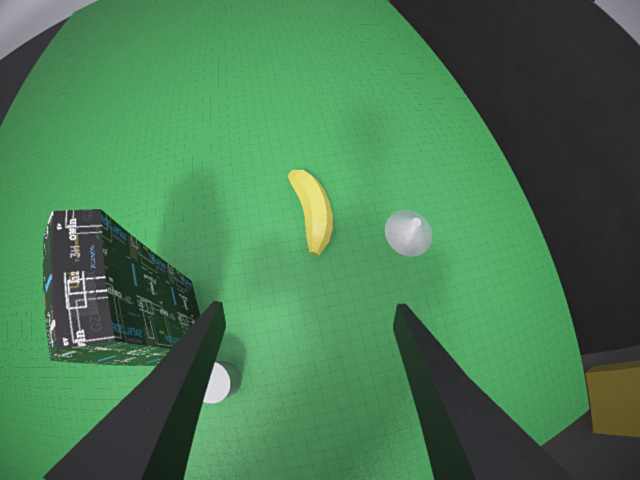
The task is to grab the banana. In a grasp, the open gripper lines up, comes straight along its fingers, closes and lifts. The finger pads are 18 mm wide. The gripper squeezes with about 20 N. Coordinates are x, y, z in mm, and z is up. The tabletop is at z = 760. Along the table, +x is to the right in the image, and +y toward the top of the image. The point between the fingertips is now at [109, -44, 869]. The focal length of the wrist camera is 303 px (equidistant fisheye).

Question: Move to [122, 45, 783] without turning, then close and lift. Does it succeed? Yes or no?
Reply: No

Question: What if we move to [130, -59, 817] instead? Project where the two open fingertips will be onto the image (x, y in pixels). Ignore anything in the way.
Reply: [274, 347] and [404, 346]

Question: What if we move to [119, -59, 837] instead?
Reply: [251, 345] and [396, 345]
